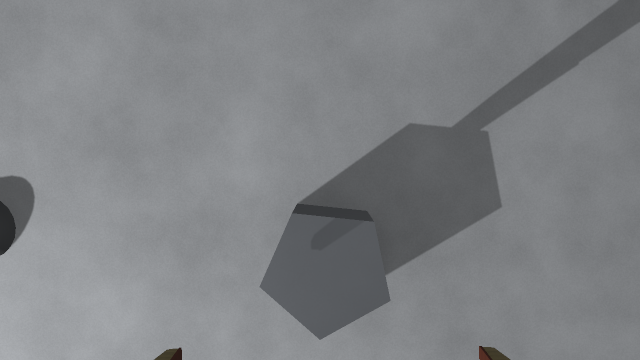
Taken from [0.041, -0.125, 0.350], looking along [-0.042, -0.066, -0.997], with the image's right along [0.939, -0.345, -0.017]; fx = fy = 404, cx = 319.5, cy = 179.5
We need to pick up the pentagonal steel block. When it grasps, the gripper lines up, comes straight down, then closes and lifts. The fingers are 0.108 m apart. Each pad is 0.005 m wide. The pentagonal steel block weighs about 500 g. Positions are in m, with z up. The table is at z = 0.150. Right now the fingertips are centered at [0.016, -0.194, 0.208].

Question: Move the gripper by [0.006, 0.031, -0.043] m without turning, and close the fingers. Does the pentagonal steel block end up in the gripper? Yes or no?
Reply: Yes
